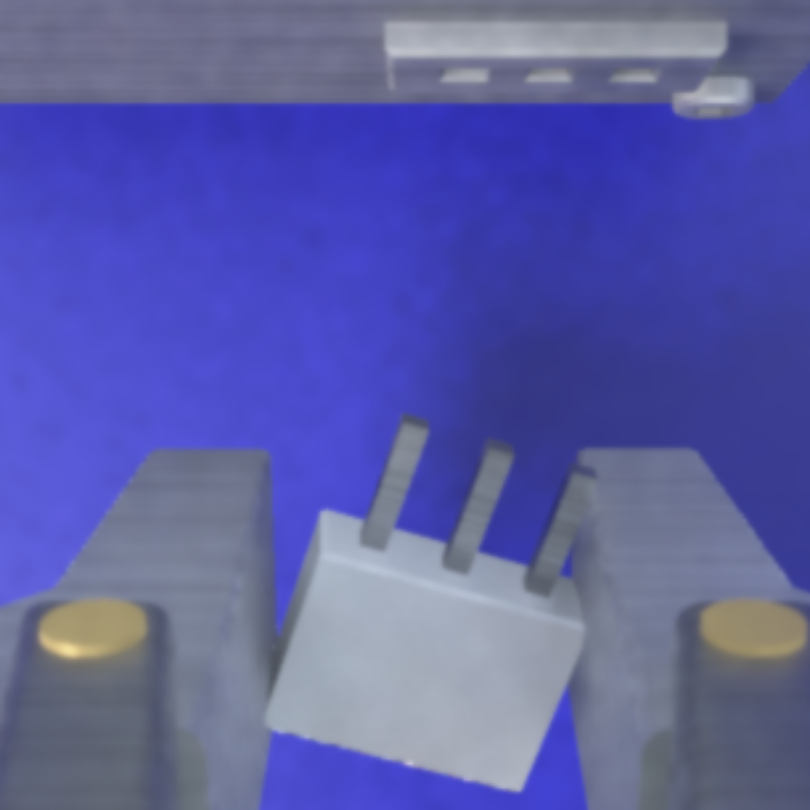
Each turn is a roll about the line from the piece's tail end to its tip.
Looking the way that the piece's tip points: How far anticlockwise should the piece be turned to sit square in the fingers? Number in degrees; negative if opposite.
2.5
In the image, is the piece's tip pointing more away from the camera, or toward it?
Toward
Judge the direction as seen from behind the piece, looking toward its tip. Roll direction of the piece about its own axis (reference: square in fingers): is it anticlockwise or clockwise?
Clockwise
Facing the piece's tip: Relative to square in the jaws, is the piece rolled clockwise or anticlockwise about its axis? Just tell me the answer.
Anticlockwise
